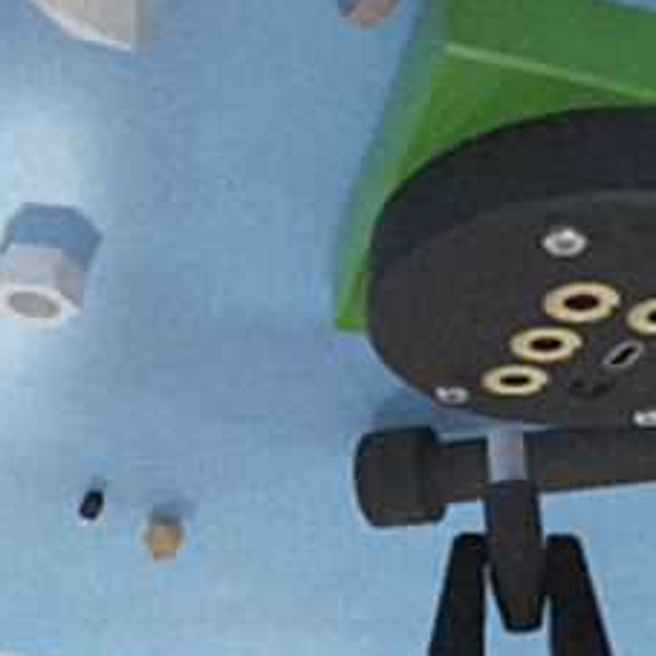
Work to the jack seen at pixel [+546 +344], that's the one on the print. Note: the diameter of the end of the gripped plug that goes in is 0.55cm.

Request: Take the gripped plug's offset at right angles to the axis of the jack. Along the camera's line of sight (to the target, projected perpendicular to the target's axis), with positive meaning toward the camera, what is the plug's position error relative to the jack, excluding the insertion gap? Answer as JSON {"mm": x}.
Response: {"mm": 6.2}
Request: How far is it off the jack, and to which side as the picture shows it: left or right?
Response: 7.4 mm to the left
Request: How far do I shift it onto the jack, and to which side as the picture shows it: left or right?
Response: 7.4 mm to the right
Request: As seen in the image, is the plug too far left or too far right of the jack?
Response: Too far left
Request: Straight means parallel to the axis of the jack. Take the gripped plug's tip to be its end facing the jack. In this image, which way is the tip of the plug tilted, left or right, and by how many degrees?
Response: Left, 4 degrees
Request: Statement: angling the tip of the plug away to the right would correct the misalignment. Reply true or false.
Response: true
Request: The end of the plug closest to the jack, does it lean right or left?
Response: It leans left.
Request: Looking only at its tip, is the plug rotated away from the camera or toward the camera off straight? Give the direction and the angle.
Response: Away from the camera, 8°
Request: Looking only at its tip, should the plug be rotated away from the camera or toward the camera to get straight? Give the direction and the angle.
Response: Toward the camera, 8°
